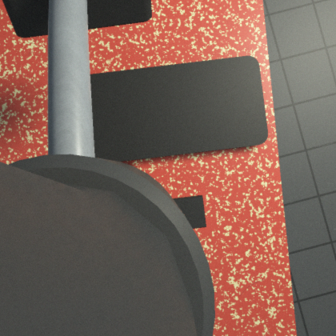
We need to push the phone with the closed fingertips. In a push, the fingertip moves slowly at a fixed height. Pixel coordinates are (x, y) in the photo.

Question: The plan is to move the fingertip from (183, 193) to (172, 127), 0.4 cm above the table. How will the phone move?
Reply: It slides along with almost no turn.
